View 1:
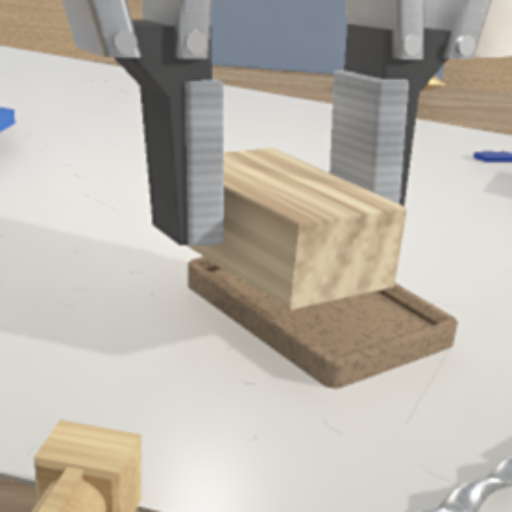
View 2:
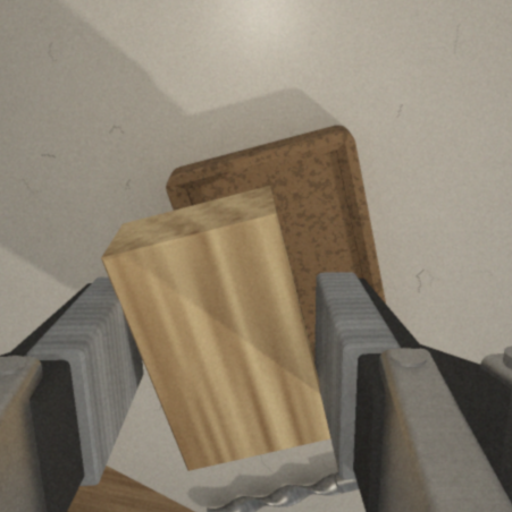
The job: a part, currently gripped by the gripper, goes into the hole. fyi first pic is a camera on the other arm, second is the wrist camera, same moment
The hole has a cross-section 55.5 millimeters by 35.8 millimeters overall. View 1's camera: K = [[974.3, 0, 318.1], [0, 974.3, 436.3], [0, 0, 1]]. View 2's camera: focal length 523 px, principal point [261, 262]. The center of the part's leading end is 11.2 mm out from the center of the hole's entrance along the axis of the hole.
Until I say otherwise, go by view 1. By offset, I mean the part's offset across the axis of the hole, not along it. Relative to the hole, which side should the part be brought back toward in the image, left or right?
Right
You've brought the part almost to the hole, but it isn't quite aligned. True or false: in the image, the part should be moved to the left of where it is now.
False
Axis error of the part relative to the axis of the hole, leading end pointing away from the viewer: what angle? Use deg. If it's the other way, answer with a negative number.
-4
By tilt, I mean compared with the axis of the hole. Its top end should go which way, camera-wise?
Toward the camera.
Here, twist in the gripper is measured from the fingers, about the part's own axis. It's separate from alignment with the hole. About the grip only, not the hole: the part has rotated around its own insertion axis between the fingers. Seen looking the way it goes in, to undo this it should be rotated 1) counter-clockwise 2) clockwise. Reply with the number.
2
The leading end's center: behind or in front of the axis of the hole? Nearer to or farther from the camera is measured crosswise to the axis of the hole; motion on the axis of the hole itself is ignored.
In front
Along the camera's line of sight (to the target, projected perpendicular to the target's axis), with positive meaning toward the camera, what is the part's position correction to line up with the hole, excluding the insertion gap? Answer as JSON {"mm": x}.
{"mm": -9}
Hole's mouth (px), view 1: [319, 290]
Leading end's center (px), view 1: [277, 260]
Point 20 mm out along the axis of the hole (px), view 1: [328, 219]
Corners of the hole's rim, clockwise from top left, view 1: [205, 263], [306, 238], [440, 318], [336, 353]
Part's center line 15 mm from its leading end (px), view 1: [282, 202]
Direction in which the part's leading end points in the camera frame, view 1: [-0.11, 0.85, 0.51]
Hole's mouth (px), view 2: [289, 276]
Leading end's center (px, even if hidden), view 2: [229, 308]
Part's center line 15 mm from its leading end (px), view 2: [227, 343]
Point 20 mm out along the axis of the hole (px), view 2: [293, 319]
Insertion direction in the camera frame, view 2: [0.00, -0.44, 0.90]
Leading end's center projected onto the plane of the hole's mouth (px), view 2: [231, 285]
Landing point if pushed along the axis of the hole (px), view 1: [273, 300]
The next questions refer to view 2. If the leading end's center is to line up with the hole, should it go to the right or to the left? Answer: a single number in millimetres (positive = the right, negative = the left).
14
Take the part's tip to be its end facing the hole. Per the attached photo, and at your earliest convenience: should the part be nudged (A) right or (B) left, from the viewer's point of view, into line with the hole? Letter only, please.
A
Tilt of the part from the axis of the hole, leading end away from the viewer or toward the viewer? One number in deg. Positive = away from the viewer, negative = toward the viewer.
3
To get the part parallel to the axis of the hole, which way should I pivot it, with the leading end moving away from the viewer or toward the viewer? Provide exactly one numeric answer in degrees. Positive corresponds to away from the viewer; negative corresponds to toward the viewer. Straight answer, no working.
-3
